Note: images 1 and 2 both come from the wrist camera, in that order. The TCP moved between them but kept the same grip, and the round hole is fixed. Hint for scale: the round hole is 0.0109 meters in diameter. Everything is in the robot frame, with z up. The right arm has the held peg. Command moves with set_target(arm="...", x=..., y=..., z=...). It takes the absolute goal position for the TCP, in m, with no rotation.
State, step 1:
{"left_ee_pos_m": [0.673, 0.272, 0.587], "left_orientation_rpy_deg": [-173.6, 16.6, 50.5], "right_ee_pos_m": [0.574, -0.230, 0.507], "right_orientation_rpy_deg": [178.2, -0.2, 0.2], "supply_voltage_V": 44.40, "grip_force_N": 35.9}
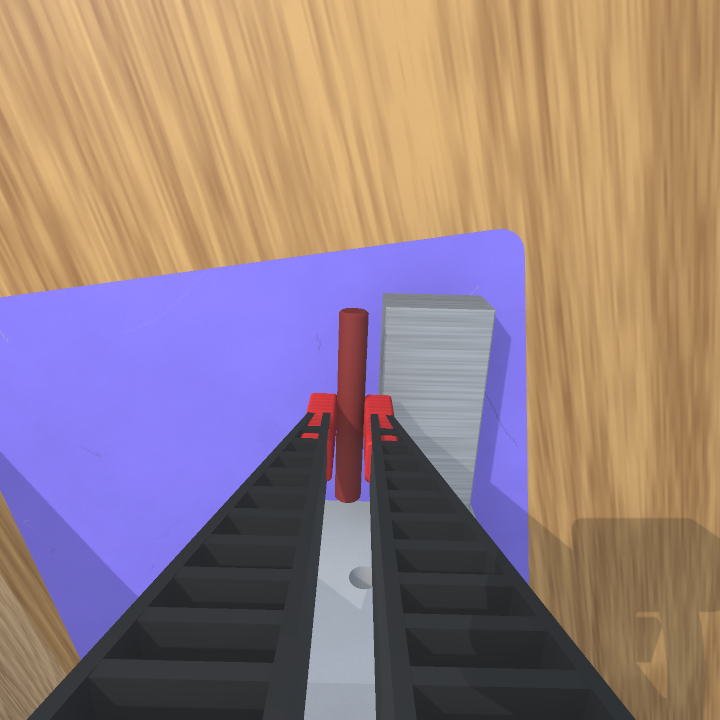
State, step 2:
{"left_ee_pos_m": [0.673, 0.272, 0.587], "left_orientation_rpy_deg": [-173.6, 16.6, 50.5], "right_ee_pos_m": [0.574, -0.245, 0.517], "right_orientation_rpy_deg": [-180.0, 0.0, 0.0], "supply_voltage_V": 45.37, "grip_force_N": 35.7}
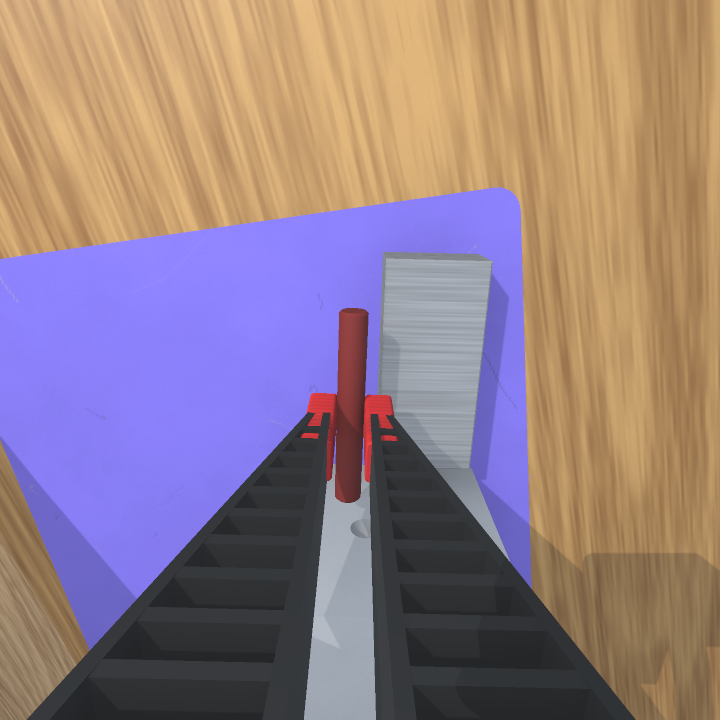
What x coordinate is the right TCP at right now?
0.574
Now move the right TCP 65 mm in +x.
set_target(arm="right", x=0.639, y=-0.245, z=0.517)
